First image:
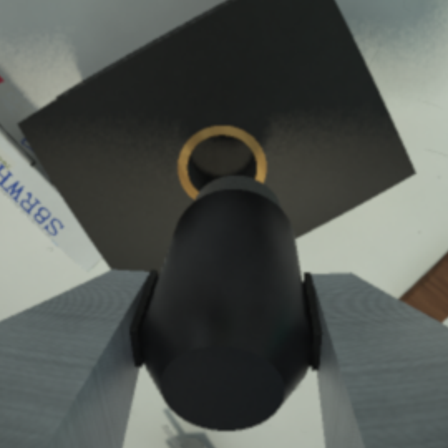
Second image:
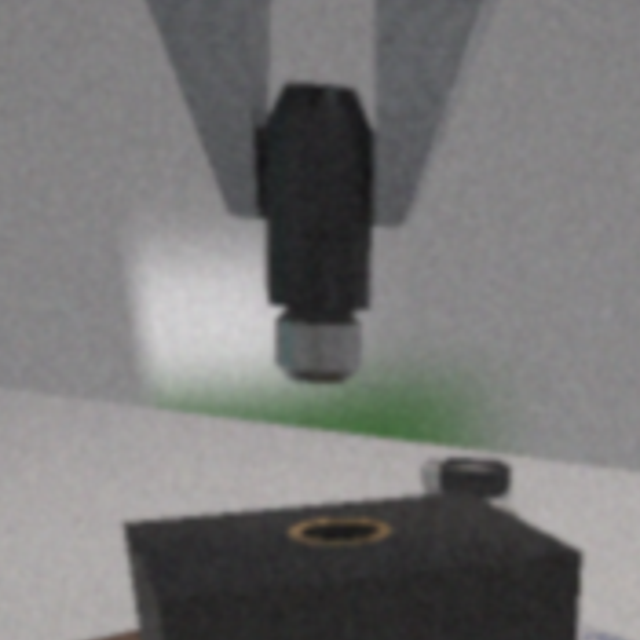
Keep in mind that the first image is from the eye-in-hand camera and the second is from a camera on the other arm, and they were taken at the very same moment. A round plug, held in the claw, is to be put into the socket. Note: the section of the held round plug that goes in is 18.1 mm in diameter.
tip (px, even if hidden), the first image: [237, 213]
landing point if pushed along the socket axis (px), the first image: [232, 162]
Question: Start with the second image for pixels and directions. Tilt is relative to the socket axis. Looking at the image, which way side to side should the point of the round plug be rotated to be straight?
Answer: Right
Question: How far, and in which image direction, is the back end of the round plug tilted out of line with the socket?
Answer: 4° to the right
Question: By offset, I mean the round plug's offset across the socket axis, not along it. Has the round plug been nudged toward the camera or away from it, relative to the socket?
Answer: Toward it
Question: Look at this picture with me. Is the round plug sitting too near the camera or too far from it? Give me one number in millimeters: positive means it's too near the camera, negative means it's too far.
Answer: +0.9 mm
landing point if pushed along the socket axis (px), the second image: [326, 532]
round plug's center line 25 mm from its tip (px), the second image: [319, 245]
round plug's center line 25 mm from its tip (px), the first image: [231, 276]
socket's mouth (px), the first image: [222, 168]
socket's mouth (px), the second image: [340, 530]
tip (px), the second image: [318, 379]
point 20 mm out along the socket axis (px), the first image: [222, 197]
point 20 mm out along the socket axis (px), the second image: [335, 439]
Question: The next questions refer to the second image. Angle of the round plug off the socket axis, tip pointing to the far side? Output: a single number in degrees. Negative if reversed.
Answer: 1
